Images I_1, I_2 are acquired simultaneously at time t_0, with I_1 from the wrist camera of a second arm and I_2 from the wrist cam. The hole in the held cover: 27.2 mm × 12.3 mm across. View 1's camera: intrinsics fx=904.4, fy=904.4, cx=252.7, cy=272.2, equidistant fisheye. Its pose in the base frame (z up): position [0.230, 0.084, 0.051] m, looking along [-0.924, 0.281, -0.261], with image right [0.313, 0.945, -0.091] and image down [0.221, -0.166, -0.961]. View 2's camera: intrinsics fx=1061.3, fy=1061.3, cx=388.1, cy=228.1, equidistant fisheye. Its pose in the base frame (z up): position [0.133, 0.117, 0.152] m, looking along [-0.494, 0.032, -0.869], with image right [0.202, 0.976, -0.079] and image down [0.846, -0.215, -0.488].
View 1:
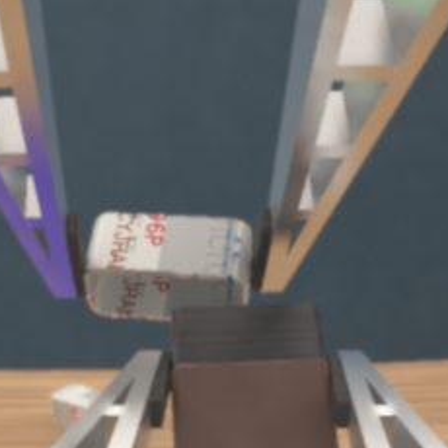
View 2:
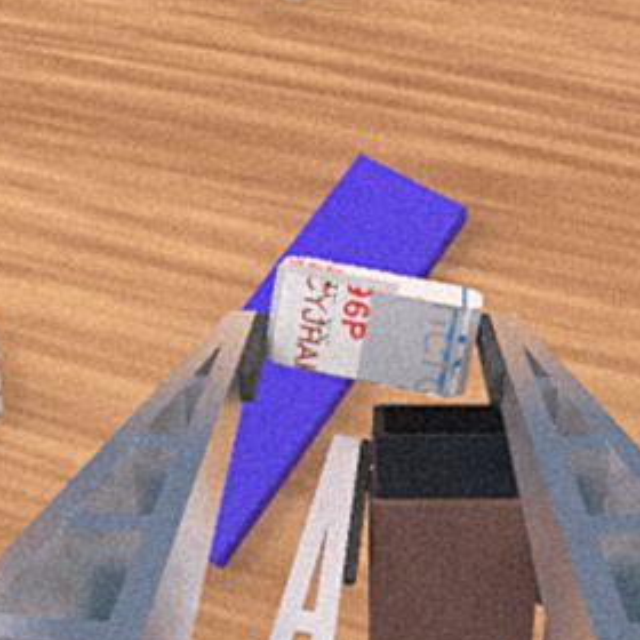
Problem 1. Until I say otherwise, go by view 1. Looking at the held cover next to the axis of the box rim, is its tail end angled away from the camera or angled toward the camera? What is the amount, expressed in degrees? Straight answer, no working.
away, 9.1 degrees
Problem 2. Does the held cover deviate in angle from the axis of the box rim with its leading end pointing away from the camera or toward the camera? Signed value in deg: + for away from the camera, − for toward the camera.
-9.1
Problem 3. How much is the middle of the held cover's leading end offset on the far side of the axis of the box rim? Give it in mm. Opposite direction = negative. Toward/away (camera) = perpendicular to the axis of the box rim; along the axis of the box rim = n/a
2.8
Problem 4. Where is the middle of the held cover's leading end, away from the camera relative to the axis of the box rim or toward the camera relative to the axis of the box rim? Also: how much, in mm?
away, 2.8 mm
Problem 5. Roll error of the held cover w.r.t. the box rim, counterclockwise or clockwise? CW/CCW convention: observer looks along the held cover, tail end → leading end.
clockwise
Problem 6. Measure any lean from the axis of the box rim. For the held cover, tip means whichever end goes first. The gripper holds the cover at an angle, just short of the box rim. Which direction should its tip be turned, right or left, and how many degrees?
Right, 9.5 degrees
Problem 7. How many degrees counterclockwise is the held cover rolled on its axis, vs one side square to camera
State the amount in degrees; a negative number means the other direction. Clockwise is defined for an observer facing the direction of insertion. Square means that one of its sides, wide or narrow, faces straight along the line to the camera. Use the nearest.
-11.2
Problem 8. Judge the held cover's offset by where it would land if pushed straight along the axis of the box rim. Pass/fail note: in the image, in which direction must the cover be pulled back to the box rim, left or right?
Right
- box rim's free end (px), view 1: (243, 318)
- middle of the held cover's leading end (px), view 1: (164, 297)
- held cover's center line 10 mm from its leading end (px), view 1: (171, 255)
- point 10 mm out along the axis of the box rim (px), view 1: (239, 270)
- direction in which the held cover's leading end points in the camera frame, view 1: [-0.08, 0.78, -0.62]
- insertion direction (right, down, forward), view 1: [0.08, 0.87, -0.49]
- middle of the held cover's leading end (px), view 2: (365, 368)
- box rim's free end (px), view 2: (458, 419)
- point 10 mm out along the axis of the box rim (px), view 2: (460, 358)
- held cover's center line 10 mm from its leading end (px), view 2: (377, 303)
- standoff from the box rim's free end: 6.8 mm
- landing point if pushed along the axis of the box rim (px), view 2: (366, 408)
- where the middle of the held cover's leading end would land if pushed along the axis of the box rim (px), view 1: (166, 330)
